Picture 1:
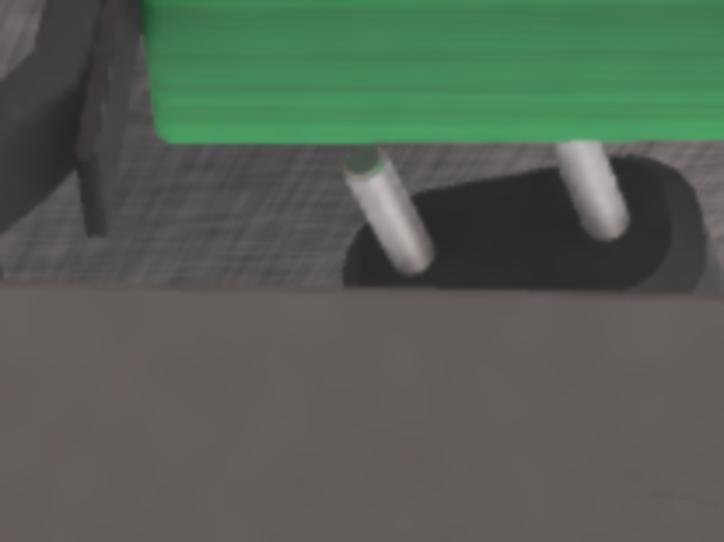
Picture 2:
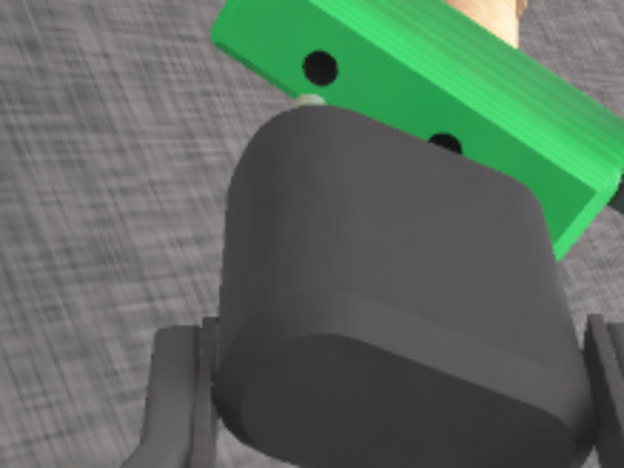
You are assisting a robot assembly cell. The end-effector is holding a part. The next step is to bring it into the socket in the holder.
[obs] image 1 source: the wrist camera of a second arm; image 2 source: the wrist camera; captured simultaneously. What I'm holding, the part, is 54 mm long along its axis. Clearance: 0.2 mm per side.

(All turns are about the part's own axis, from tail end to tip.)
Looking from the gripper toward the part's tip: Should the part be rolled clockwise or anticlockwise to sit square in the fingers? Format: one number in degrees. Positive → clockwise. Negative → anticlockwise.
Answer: -25.6

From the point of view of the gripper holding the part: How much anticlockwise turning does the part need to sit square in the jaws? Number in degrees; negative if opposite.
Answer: 25.6

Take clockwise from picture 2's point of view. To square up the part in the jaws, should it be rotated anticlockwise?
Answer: Yes

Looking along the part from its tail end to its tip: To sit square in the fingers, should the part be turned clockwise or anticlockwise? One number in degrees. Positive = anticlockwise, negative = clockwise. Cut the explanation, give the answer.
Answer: 25.6
